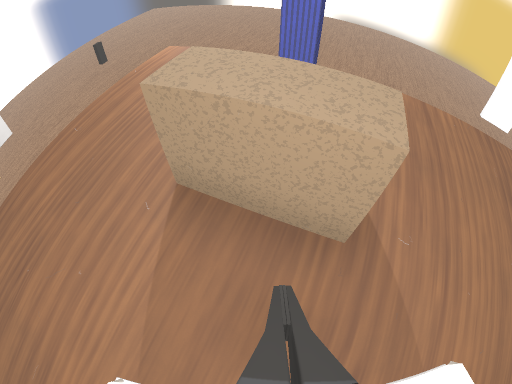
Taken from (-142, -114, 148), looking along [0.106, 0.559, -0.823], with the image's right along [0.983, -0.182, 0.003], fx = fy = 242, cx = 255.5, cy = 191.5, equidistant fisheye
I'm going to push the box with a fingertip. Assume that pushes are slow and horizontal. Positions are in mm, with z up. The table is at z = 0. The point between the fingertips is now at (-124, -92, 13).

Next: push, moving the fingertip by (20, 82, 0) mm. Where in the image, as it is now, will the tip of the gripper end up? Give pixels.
(282, 174)

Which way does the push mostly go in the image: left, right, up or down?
up

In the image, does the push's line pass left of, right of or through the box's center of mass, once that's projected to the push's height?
Right of it

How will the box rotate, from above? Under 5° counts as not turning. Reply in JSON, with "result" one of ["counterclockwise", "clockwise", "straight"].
{"result": "counterclockwise"}
